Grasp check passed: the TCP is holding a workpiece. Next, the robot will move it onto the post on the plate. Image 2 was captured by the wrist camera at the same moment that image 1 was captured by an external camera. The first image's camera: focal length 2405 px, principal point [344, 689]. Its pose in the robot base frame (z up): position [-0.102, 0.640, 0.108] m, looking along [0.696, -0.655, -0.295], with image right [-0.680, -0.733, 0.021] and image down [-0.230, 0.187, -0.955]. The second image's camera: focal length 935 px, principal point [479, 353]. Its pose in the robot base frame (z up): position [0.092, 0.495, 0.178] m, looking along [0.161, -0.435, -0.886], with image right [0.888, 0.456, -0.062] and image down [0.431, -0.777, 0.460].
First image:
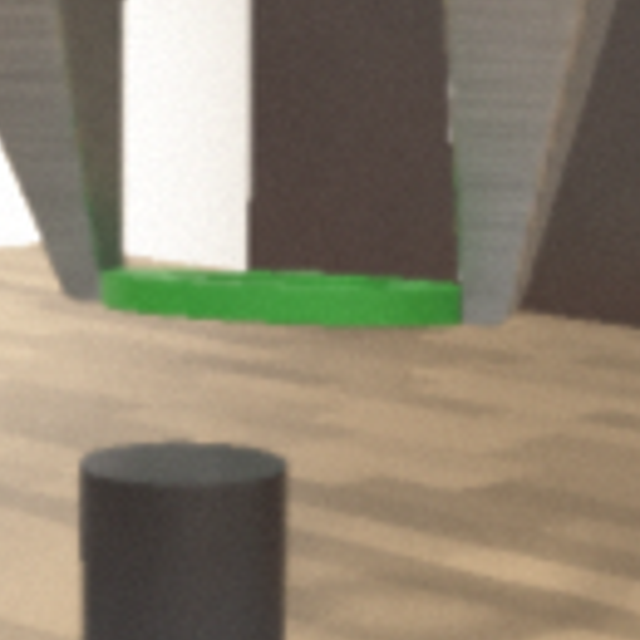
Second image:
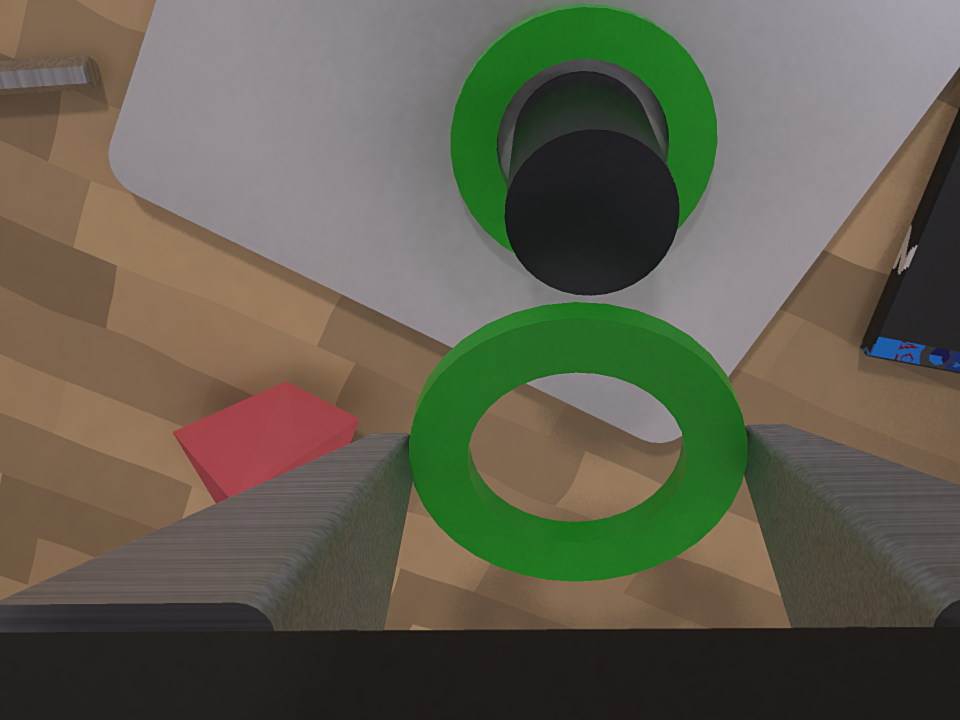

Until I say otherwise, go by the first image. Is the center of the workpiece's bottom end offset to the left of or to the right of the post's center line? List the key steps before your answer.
Leading end at [286, 314], post at [183, 462]
Gap along the axis ≈ 14.0 mm
Pushed straight on, it lands at [285, 420]
Its miss has a component of 100.7 px to the right
Scale that way ≈ 7.92 px/mm
Offset = 100.7 / 7.92 = 12.7 mm
=> right
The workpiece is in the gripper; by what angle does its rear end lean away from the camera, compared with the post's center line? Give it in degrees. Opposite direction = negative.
5
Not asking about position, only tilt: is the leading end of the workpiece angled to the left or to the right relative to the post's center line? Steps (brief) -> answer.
Leading end at [286, 314]
10 mm back along its center line: [289, 236]
If it were straight, that would be at [287, 236]
The difference has a component of 2.2 px to the right
At about 7.74 px/mm, that's 2.2 / 7.74 = 0.3 mm
Its rear end leans asin(0.3 / 10) = 2° that way, so its leading end points to the left
=> left
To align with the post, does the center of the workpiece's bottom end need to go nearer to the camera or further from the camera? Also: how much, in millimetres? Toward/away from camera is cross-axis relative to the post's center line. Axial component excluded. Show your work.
The first image: leading end at [286, 314], post at [183, 462]
The second image: leading end at [574, 443], post at [591, 216]
Let g be the gap along the axis, d the offset away from the first image's camera, and s the offset to the right in the first image
s ≈ 12.7 mm
In the first image it looks 19.3 mm out along the axis: 0.98 g + 0.21 d = 19.3
In the second image it looks 32.4 mm out along the axis: 0.33 g + 0.92 d + 0.2 s = 32.4
Solving: g = 13.8 mm, d = 27.5 mm
=> nearer, 27.5 mm
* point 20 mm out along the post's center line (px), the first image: [183, 296]
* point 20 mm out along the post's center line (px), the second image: [598, 268]
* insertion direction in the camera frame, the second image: [0.06, -0.46, 0.89]
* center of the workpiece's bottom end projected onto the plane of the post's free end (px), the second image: [572, 395]
